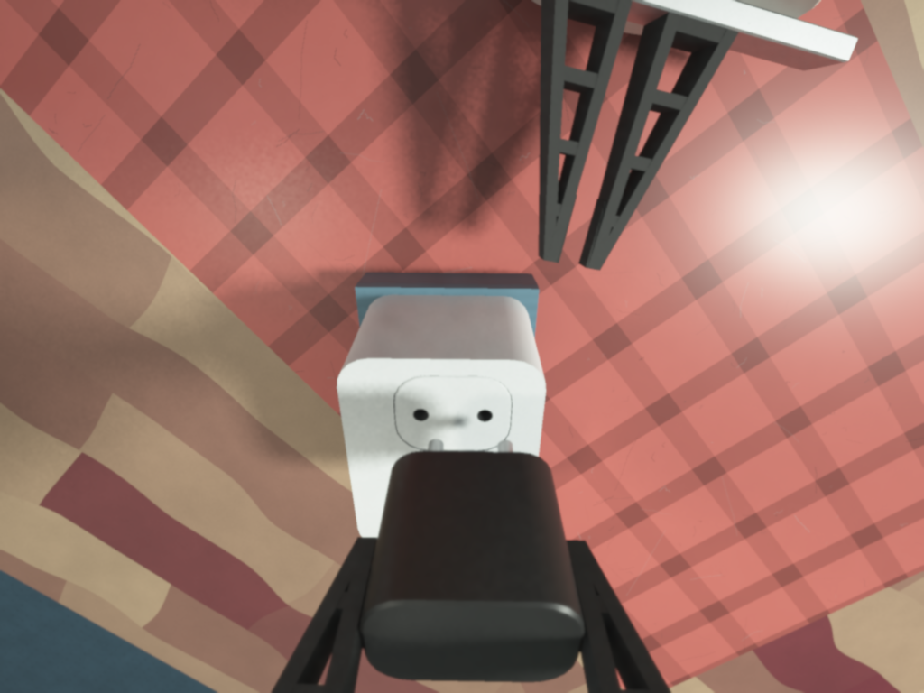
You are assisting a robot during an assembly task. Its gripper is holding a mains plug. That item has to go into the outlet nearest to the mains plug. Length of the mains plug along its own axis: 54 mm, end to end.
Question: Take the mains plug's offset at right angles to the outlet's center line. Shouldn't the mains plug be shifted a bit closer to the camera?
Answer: Yes

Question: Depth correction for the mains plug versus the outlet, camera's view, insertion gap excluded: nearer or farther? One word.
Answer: nearer

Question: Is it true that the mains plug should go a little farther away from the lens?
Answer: No

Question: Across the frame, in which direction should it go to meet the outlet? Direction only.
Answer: left
